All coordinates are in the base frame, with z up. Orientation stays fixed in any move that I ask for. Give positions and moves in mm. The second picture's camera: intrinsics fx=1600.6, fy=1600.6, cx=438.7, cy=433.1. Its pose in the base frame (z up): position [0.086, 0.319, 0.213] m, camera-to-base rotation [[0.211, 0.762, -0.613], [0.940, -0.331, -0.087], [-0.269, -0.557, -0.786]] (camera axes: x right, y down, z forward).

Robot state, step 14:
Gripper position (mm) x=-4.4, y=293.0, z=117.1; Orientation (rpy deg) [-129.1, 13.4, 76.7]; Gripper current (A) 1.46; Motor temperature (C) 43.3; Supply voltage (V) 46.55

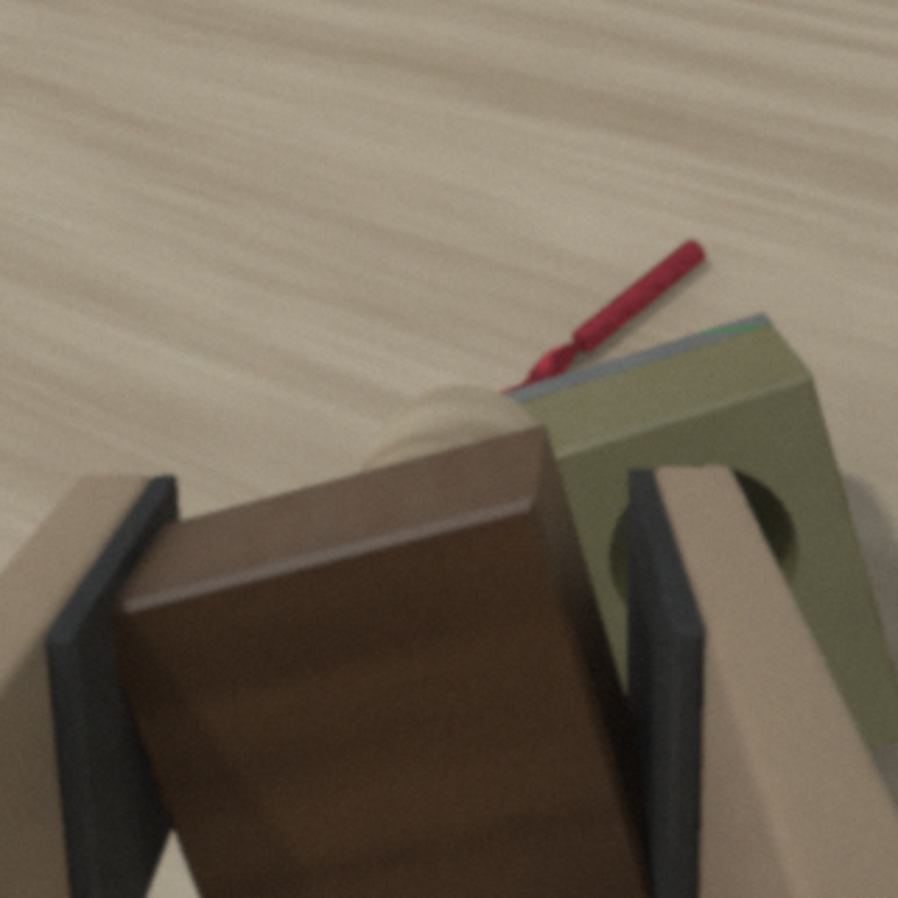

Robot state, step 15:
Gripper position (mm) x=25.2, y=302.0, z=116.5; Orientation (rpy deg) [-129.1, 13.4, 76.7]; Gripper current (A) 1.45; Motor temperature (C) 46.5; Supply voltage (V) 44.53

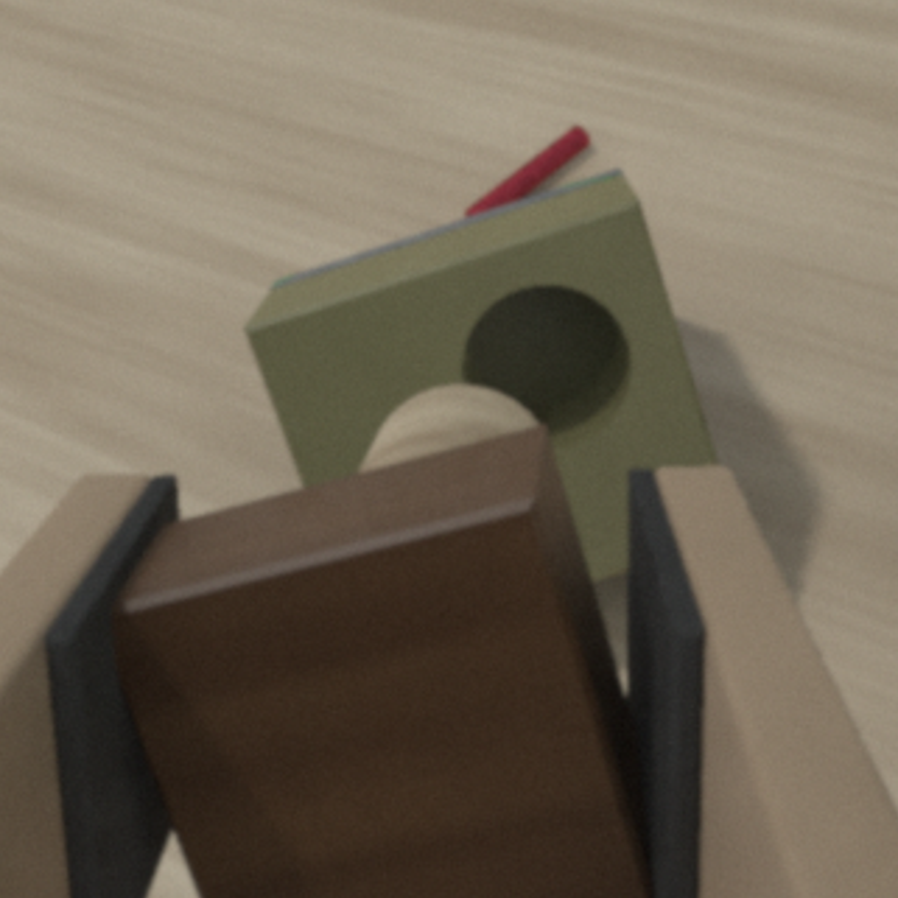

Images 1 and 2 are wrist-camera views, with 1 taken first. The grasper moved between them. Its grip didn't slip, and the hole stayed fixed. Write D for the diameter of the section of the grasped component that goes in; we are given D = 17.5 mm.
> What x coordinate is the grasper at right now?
25.2
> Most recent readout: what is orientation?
[-129.1, 13.4, 76.7]
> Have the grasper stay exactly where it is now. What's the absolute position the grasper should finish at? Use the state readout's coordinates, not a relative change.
x=25.2, y=302.0, z=116.5
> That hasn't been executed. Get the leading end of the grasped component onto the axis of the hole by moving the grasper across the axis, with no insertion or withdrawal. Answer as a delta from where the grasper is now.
x=1.3, y=8.7, z=-1.1
